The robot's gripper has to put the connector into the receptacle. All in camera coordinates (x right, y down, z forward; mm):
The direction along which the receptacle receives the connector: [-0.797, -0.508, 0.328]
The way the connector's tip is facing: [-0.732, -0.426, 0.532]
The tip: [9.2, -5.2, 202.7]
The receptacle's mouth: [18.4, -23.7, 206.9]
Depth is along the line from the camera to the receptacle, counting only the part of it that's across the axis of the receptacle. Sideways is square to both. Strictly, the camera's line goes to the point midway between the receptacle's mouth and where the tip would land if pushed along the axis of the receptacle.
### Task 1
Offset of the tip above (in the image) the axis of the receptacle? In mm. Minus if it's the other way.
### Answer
-20.2
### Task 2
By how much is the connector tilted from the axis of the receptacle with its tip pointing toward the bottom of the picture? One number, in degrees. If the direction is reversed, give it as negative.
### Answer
3.2
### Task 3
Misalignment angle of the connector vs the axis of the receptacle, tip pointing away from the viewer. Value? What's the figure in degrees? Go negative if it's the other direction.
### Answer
12.7
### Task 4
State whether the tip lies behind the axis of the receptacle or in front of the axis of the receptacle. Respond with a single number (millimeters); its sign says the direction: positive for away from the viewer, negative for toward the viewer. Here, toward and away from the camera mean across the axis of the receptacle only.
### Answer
-5.3
